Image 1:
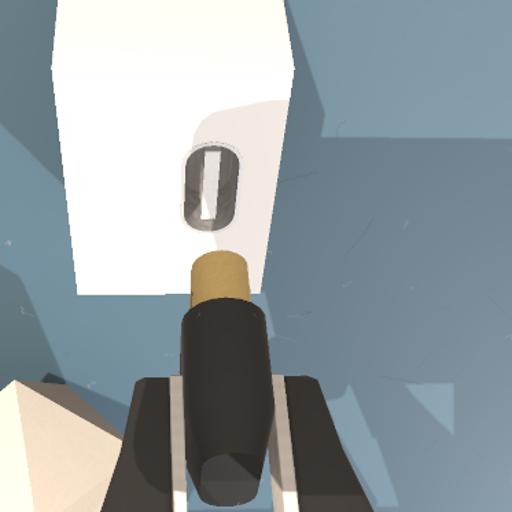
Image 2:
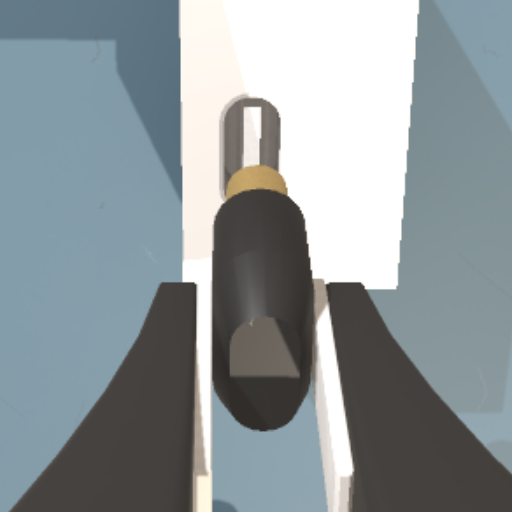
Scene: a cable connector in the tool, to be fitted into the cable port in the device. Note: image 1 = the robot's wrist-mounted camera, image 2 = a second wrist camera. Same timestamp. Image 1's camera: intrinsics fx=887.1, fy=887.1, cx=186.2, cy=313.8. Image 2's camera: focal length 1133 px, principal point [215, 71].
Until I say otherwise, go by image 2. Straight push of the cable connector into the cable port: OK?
Yes. It's lined up and straight, so slide it straight in.

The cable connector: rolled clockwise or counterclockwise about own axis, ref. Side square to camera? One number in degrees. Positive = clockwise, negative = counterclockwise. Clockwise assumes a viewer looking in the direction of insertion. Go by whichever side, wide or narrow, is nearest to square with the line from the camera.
4
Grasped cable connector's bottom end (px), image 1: [217, 291]
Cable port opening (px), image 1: [210, 190]
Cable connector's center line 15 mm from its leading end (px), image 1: [223, 389]
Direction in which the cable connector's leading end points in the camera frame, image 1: [-0.03, -0.80, 0.59]
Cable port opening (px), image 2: [251, 155]
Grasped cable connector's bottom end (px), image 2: [256, 227]
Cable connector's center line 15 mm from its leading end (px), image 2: [260, 301]
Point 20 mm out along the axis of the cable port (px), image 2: [256, 236]
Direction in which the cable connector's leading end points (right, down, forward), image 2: [0.00, -0.40, 0.92]
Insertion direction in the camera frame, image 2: [0.00, -0.41, 0.91]
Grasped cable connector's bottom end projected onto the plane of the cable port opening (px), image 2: [251, 154]
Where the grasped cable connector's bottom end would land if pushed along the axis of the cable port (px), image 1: [210, 191]
